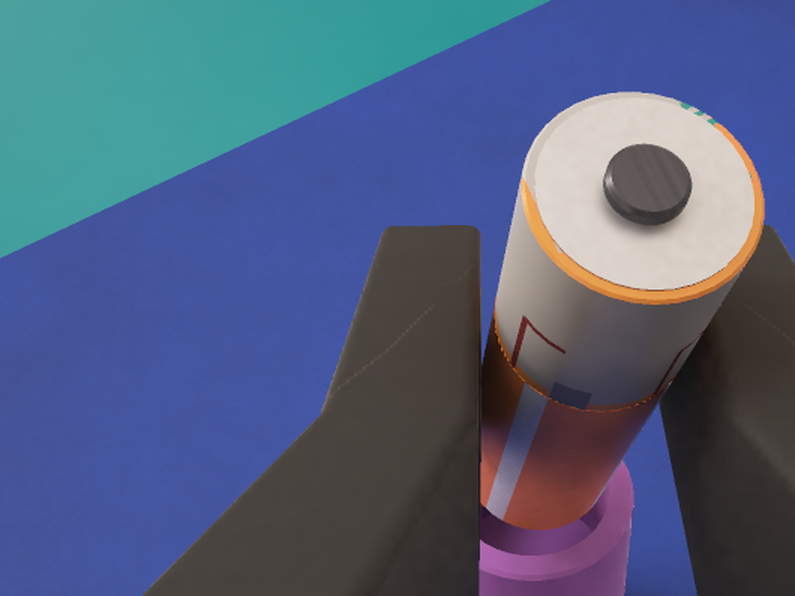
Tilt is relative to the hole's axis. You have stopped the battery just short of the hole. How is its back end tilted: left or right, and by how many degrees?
Right, 7°
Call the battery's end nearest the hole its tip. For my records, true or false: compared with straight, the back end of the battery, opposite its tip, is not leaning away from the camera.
True
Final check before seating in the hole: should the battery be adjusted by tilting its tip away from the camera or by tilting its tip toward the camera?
It should be adjusted by tilting its tip 19° toward the camera.
